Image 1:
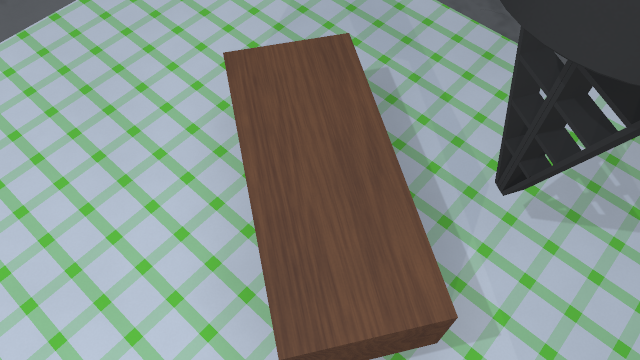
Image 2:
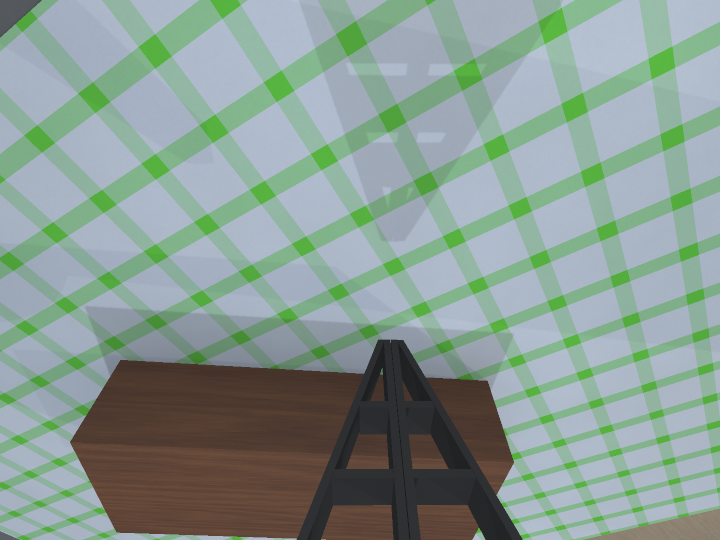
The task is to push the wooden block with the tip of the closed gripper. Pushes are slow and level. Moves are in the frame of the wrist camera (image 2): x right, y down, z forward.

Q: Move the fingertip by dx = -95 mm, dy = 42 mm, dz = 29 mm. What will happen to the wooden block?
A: It slides, and turns counterclockwise by about 10° (seen from above).

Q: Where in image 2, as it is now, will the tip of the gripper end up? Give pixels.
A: (120, 453)

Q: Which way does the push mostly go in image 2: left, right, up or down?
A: left

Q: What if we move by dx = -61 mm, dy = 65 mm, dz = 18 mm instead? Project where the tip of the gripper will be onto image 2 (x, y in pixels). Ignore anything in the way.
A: (204, 536)

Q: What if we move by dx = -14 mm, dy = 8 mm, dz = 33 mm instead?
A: (344, 355)

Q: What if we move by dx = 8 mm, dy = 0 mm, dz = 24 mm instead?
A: (407, 339)

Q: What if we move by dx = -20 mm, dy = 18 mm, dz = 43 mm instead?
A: (331, 376)
